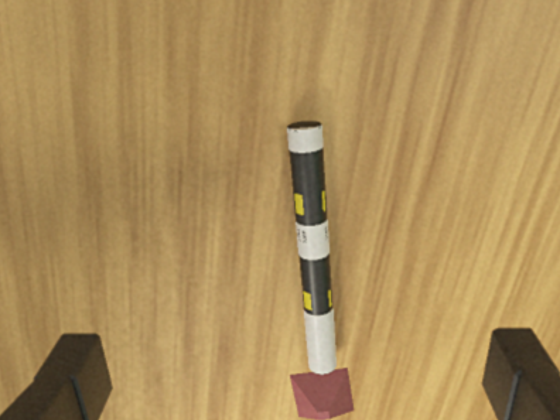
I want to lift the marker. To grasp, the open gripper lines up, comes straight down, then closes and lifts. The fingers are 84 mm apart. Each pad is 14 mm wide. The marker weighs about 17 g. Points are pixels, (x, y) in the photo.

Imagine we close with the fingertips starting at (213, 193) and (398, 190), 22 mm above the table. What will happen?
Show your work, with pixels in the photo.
Way in: clear.
Between the pads: nothing. They close 6 mm short of it.
Answer: The fingers miss it, and close on air.
